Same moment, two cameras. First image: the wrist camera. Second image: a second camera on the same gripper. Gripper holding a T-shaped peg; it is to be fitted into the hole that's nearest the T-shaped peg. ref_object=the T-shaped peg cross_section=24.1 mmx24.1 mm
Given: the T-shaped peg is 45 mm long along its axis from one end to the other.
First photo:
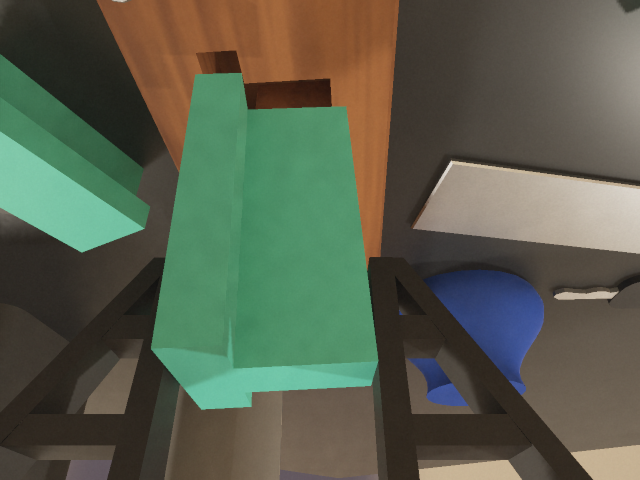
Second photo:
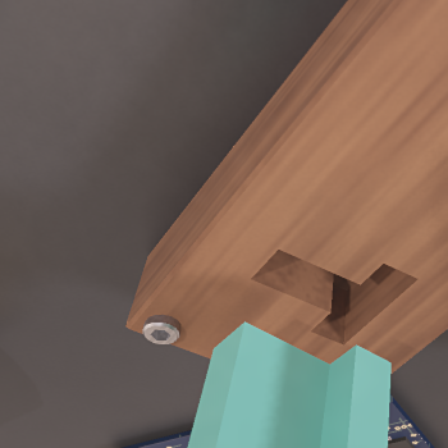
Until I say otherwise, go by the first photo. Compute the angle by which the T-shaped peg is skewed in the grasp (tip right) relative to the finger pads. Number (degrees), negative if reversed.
-3.0
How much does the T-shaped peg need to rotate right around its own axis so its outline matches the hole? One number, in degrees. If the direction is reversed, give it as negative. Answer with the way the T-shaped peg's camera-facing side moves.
-4.0
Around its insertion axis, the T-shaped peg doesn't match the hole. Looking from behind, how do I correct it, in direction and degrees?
Counter-clockwise by 4.0°
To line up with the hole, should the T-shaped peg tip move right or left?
left
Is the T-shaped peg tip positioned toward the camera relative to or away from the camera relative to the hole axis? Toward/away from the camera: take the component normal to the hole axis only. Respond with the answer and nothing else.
toward
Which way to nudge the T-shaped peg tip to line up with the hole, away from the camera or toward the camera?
away
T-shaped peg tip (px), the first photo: [278, 129]
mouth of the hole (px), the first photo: [271, 102]
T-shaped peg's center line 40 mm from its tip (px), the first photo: [278, 341]
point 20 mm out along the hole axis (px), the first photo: [265, 175]
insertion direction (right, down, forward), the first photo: [0.00, -0.83, 0.56]
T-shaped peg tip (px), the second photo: [290, 365]
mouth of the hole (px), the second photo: [323, 289]
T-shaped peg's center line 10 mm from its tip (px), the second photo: [280, 422]
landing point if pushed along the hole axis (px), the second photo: [297, 297]
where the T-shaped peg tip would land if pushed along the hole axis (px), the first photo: [281, 82]
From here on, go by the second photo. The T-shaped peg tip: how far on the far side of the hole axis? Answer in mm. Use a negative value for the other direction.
3
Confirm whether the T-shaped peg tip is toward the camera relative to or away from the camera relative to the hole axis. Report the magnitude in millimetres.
away, 3 mm
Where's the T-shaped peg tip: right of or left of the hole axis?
left
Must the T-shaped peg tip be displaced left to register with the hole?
no
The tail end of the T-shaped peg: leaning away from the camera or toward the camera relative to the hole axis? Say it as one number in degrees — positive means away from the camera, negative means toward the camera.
-1.2
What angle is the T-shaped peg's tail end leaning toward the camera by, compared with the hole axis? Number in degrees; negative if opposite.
1.2
